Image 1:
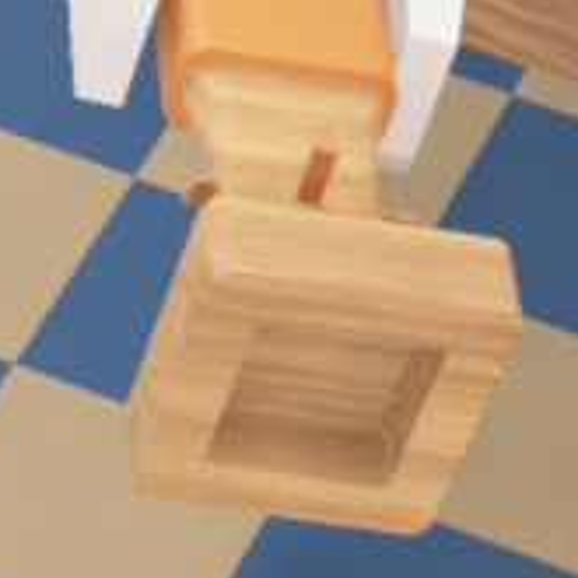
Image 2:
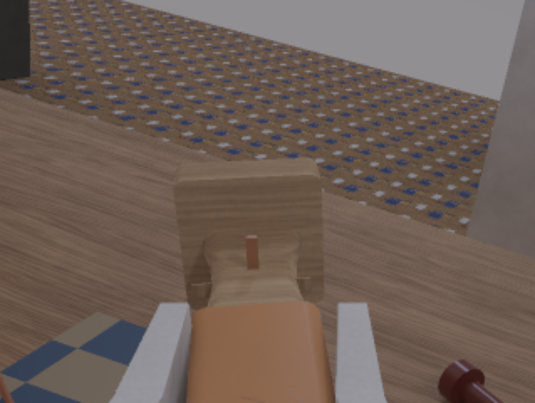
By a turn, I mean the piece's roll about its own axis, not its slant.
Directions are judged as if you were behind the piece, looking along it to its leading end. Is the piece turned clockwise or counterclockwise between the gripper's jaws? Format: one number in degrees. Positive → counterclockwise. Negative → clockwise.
0.2
